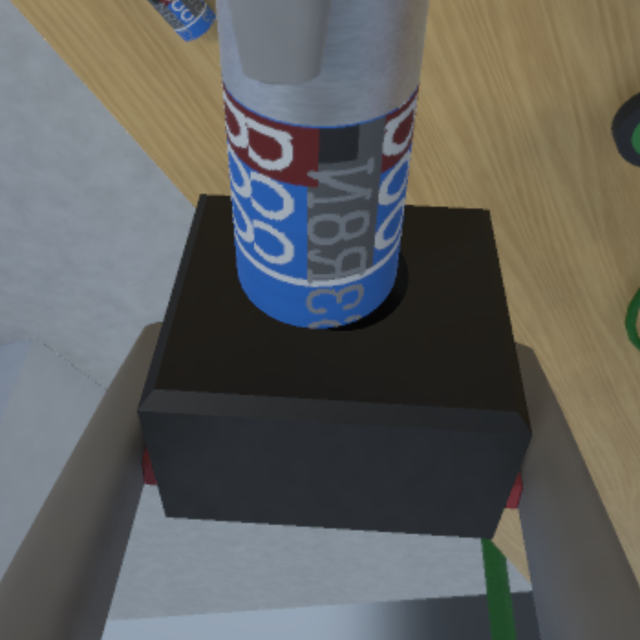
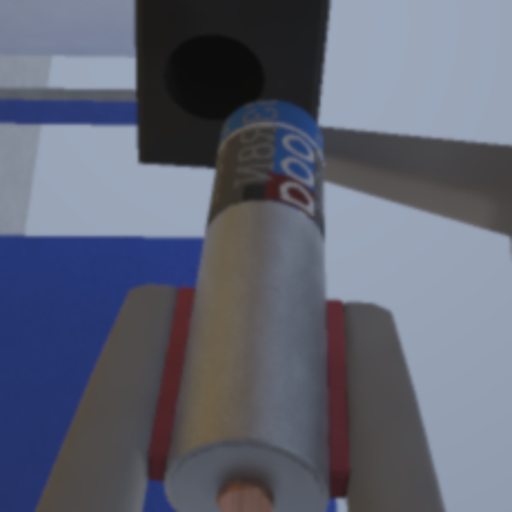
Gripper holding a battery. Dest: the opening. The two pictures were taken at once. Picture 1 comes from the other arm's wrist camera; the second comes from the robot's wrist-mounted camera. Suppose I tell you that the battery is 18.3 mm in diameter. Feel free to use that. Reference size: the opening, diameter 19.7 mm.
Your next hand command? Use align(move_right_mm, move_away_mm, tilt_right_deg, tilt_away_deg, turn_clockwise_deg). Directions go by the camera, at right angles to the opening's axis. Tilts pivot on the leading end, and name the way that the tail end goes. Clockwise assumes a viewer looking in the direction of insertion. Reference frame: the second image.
align(-11.9, -2.1, 1, 0, 0)
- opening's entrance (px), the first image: (339, 271)
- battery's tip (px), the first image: (317, 262)
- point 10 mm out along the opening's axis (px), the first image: (341, 222)
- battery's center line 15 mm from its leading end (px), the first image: (319, 163)
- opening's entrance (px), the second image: (214, 78)
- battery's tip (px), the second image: (271, 141)
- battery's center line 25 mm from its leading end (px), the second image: (264, 239)
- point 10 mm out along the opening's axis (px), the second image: (209, 107)
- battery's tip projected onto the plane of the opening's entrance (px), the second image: (273, 93)
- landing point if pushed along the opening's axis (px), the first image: (315, 343)
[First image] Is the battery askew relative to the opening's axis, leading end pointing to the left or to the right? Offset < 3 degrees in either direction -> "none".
none
